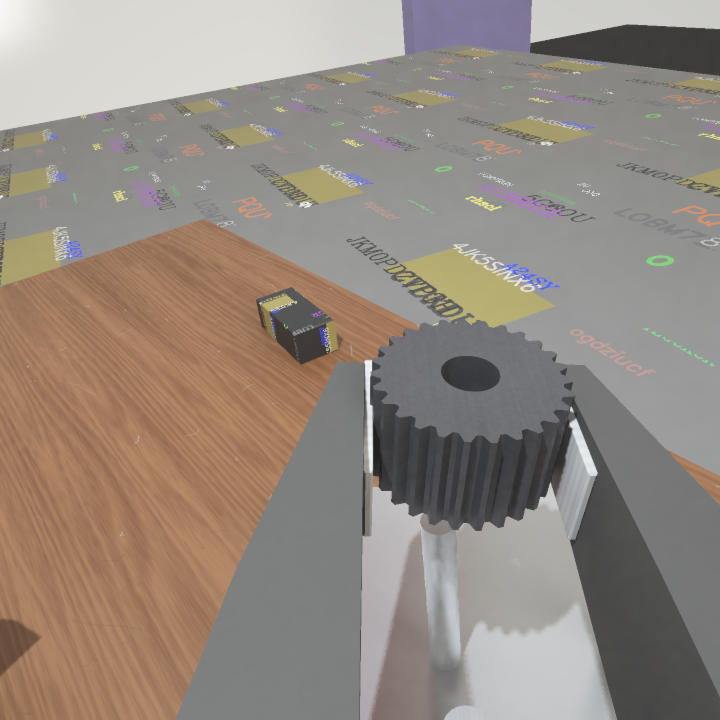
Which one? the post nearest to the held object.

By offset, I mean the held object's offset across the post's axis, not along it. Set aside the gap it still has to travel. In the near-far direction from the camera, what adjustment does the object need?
Move it farther from the camera.
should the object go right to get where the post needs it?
no
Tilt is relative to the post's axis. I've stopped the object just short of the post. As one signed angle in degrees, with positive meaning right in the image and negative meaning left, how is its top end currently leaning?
7°
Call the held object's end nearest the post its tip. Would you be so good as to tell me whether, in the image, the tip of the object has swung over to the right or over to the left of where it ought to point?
It has swung 7° over to the left.
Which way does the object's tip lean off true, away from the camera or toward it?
Away
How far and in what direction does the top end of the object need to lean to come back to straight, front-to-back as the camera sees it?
3° away from the camera
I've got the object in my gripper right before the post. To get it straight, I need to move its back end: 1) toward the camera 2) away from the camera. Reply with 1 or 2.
2
